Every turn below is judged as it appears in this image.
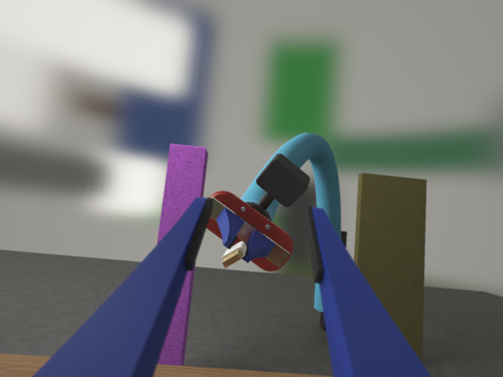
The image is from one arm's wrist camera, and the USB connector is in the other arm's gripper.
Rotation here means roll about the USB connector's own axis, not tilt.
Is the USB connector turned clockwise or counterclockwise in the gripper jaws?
Clockwise
